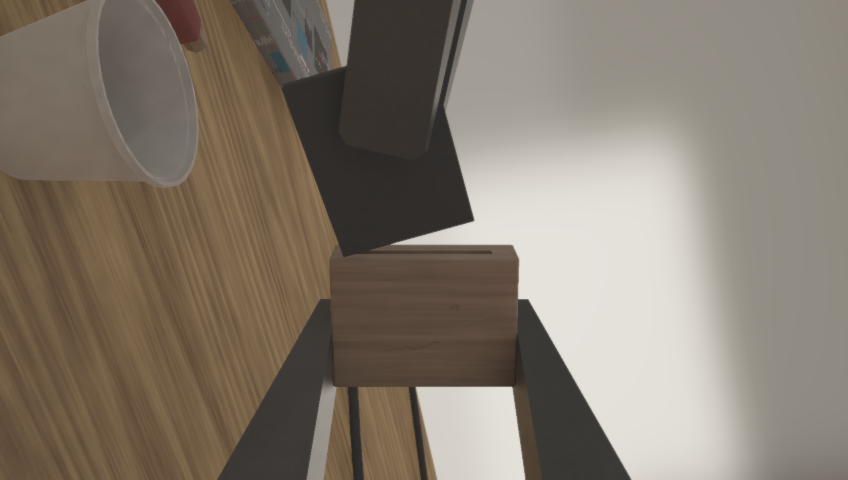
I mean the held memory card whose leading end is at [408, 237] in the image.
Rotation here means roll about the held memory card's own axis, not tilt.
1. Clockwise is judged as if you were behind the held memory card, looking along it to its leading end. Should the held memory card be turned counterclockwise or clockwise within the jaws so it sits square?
Clockwise

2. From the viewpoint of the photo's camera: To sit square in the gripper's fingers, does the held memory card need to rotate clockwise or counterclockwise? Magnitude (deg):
9° clockwise

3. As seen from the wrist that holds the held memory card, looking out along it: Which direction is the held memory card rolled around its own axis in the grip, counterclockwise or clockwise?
Counterclockwise

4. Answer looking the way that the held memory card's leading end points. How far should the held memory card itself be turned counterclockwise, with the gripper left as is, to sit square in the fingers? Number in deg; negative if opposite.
-9
